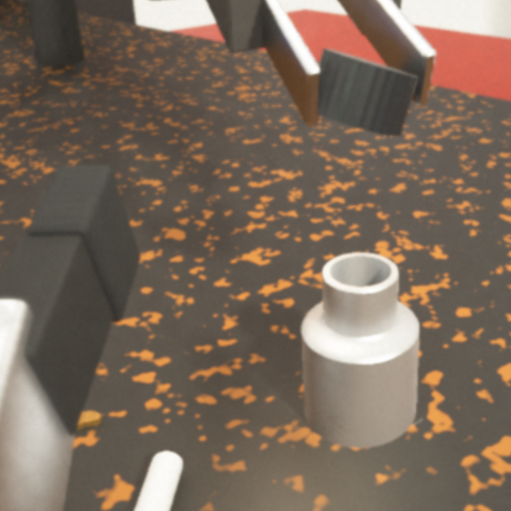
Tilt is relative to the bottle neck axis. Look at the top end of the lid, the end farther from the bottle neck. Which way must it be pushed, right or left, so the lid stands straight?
Left

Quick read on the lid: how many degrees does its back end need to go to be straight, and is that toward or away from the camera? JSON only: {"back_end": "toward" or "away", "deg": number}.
{"back_end": "toward", "deg": 11}

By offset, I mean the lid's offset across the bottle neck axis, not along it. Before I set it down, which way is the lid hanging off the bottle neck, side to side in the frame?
Left

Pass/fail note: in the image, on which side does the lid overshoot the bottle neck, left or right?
Left

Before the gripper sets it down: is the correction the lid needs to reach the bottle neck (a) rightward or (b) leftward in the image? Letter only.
a

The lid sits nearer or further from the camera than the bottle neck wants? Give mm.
Further, 9 mm.

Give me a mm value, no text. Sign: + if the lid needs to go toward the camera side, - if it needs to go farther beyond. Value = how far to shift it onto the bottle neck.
9
